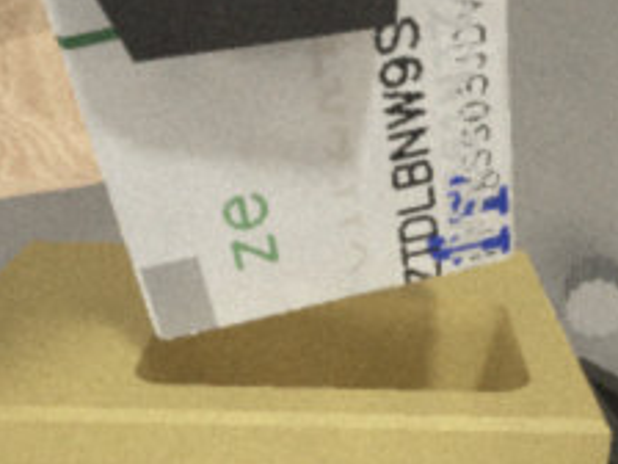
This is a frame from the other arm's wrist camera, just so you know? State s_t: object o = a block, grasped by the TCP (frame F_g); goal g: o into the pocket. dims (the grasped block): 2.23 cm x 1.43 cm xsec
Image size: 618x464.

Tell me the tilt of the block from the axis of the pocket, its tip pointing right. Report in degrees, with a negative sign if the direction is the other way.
9.1

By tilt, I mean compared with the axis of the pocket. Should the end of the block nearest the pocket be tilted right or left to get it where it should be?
left

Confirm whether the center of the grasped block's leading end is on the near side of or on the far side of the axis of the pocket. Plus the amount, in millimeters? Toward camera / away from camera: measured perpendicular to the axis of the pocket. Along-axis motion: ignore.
1.8 mm to the near side

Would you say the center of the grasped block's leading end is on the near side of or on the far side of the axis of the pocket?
Near side

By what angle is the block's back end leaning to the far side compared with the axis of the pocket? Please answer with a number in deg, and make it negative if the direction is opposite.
-17.9

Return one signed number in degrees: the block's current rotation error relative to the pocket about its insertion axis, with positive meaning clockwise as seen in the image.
-11.2

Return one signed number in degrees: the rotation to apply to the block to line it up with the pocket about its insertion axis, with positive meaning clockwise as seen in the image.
11.2

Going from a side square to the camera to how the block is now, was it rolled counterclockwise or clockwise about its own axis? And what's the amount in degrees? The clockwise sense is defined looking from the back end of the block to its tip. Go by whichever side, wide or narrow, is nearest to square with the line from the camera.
4.3° counterclockwise
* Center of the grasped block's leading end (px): [318, 239]
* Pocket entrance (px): [334, 336]
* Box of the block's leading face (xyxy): [145, 149, 518, 346]
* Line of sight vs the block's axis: 56.2°
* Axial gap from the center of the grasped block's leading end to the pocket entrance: 7.5 mm
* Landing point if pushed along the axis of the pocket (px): [318, 346]
